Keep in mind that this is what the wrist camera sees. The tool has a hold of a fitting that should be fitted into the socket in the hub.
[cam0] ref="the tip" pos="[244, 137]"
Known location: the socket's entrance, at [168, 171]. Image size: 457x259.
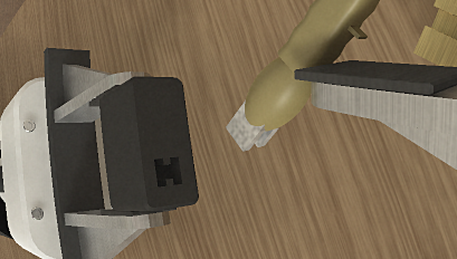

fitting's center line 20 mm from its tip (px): [305, 57]
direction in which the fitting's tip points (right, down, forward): [-0.49, 0.75, 0.44]
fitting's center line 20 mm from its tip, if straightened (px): [327, 114]
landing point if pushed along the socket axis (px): [169, 155]

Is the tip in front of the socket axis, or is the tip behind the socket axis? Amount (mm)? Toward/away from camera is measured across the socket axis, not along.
1.3 mm behind

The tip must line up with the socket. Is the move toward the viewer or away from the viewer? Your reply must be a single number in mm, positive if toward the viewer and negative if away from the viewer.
1.3

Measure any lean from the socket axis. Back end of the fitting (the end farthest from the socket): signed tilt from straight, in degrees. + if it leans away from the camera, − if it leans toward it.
5.9°

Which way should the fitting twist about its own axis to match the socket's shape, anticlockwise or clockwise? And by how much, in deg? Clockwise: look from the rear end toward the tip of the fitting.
7.9 deg clockwise

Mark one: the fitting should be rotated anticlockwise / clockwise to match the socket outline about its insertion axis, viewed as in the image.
clockwise

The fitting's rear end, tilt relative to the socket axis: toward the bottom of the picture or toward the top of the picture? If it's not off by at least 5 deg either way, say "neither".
up

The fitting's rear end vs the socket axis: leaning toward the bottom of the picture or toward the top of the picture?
up

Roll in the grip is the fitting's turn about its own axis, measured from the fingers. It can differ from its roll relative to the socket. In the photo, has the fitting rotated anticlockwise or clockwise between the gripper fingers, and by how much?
It has rotated 7.1° clockwise between the fingers.

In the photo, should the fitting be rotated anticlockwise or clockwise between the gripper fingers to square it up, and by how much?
It should be rotated 7.1° anticlockwise between the fingers.

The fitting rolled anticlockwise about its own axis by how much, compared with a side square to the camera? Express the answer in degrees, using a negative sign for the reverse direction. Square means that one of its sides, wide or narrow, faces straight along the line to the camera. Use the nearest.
-25.6
